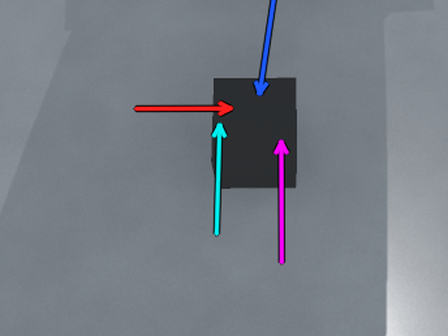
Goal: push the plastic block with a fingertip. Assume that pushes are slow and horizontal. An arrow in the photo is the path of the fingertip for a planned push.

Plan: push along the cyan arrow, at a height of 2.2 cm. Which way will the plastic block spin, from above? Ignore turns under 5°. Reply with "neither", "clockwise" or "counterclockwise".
clockwise
